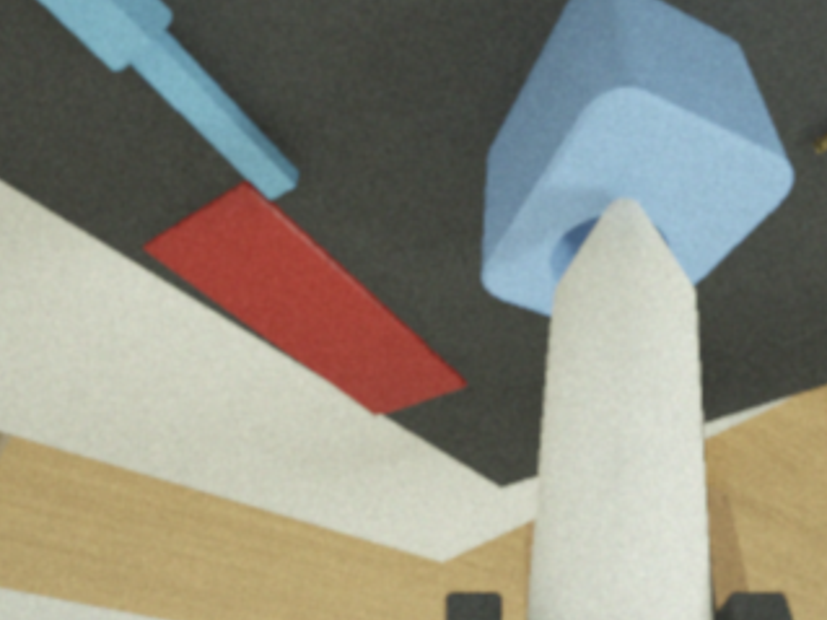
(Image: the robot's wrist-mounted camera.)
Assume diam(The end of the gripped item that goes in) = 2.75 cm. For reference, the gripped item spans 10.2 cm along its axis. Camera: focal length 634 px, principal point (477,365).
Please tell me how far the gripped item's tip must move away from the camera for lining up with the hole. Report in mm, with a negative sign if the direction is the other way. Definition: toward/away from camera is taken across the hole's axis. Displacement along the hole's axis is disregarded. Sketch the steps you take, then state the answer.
Leading end at (623,209), hole at (609,260)
Gap along the axis ≈ 3.6 mm
Pushed straight in, it lands at (622,198)
Its miss has a component of 58.6 px toward the camera
Scale that way ≈ 3.22 px/mm
Offset = 58.6 / 3.22 = 18.2 mm
Answer: +18.2

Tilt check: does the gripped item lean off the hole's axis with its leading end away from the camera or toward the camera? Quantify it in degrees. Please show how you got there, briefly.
Leading end at (623,209)
50 mm back along its center line: (620,414)
If it were straight, that would be at (652,398)
The difference has a component of 15.9 px away from the camera
At about 3.09 px/mm, that's 15.9 / 3.09 = 5.1 mm
Its tail end leans asin(5.1 / 50) = 6° that way, so its leading end points toward the camera
Answer: toward, 6°

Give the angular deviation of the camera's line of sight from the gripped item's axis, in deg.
46°

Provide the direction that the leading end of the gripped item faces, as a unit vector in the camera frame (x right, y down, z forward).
[0.13, -0.86, 0.49]

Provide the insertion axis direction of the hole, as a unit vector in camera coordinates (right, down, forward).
[0.04, -0.80, 0.60]
